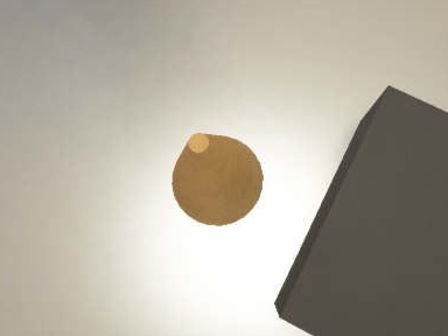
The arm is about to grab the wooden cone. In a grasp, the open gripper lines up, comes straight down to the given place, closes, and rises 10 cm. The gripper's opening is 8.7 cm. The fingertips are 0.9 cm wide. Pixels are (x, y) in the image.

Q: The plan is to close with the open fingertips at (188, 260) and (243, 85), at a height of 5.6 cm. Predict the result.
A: It's held firmly, and lifts cleanly.
